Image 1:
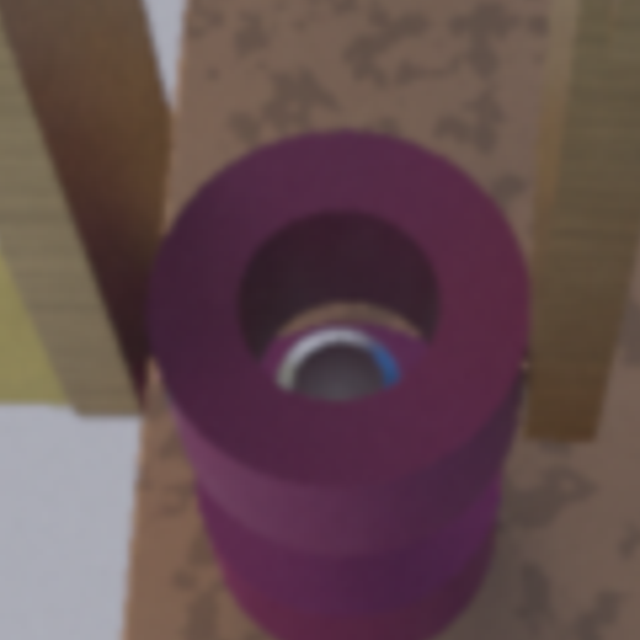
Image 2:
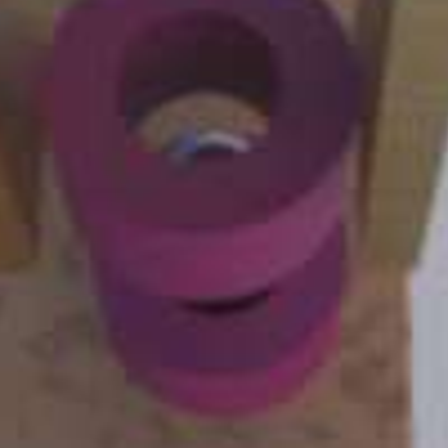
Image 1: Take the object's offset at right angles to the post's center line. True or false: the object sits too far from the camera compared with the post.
False

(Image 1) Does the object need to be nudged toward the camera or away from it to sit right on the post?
Away from it

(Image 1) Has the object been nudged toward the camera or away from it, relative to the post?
Toward it
